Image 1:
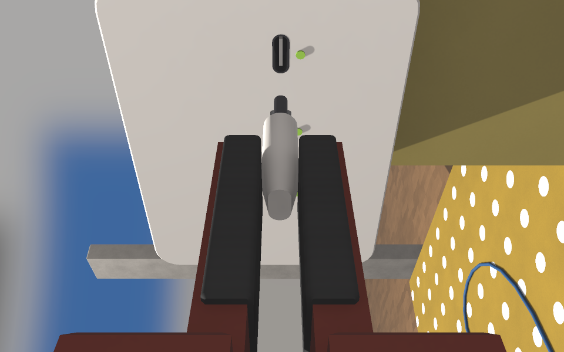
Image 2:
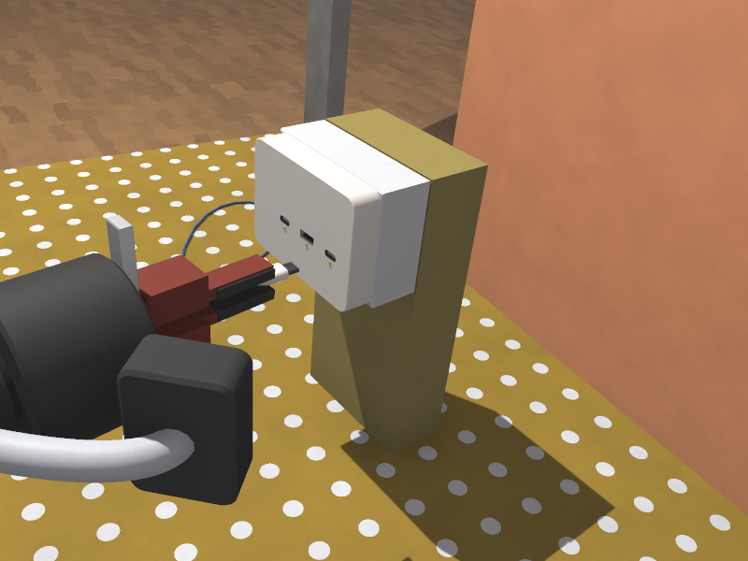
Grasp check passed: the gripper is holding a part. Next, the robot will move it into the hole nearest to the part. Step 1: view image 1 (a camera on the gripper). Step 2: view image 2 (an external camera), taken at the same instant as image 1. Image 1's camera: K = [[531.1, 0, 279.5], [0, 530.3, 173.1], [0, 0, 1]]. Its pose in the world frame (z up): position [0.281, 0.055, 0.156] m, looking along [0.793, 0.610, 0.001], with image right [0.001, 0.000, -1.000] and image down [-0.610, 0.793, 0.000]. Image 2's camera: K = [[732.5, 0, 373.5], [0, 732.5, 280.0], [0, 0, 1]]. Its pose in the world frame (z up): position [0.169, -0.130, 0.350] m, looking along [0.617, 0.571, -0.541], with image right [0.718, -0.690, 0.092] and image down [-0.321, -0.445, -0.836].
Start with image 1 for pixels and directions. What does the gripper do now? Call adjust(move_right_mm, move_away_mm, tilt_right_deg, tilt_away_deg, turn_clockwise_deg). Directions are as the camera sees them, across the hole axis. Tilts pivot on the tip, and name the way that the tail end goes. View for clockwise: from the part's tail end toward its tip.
adjust(0.0, 0.0, 0, 0, 0)
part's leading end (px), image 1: [280, 112]
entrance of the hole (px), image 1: [280, 54]
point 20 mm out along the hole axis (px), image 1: [280, 108]
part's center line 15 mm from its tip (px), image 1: [280, 166]
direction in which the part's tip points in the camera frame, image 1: [0.01, -0.68, 0.74]
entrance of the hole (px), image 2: [330, 255]
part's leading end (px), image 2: [294, 266]
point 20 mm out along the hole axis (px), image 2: [297, 266]
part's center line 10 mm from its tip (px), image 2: [277, 272]
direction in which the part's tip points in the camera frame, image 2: [0.77, -0.28, 0.57]
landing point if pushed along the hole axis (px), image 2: [330, 255]
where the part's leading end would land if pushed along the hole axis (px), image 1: [280, 54]
